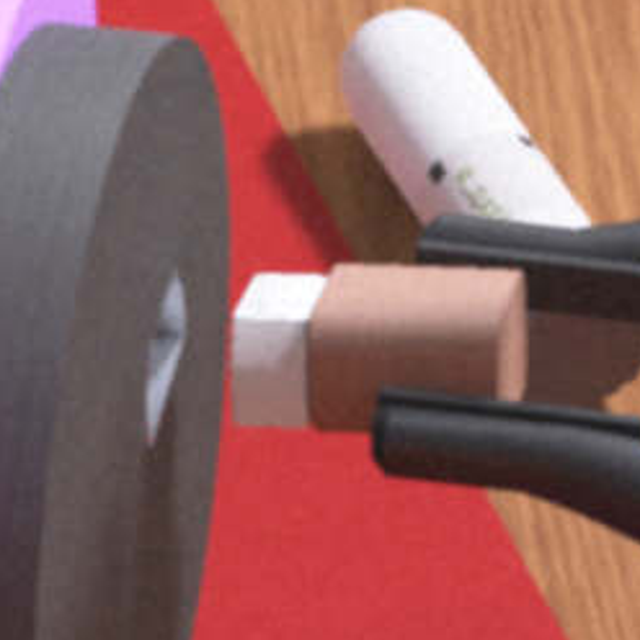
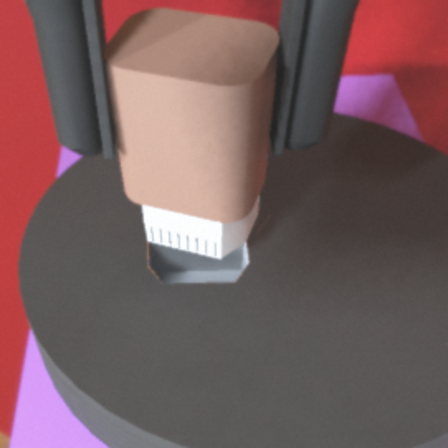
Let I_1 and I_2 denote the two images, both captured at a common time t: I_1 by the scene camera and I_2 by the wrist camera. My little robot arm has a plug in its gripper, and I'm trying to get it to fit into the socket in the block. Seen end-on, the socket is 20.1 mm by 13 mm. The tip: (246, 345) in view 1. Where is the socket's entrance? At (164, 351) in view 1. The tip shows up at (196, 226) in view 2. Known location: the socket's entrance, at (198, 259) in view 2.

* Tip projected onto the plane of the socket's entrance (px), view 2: (195, 266)
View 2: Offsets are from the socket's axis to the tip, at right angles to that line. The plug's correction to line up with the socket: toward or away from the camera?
Away
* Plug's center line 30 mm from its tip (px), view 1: (496, 353)
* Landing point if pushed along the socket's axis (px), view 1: (164, 335)
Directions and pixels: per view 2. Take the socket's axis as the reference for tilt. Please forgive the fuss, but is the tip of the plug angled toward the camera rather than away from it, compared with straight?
No
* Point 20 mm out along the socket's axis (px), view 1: (330, 370)
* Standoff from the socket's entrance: 0.0099 m
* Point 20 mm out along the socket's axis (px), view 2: (199, 170)
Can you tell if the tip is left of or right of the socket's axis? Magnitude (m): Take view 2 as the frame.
Left, 0.0005 m
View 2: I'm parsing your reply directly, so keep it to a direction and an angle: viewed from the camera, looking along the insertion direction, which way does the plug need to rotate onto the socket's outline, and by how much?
counterclockwise 22.4°
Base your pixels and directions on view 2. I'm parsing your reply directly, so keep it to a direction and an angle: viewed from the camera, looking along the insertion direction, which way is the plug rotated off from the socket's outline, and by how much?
clockwise 22.4°
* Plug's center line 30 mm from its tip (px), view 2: (191, 59)
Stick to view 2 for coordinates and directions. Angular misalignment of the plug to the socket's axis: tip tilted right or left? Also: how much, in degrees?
Right, 1.8 degrees
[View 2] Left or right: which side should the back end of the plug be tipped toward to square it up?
Right
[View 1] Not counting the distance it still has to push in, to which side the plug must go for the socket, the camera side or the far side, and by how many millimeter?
To the far side, 1.0 mm.
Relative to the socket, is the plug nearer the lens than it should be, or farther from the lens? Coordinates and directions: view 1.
Nearer
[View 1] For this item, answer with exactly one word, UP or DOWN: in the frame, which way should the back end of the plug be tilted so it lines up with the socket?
DOWN
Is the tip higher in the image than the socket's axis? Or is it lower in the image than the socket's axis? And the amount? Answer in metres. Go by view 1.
Higher, 0.0019 m
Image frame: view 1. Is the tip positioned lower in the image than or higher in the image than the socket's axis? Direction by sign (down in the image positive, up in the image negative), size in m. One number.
-0.0019
